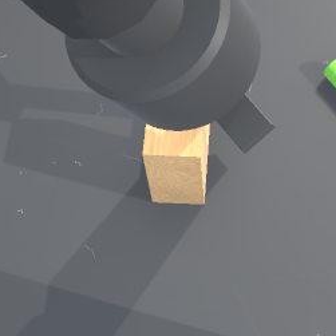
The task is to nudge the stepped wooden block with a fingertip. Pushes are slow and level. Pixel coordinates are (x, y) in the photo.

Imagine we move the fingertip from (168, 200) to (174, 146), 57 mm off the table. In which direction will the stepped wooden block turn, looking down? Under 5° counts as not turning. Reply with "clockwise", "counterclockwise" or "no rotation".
no rotation
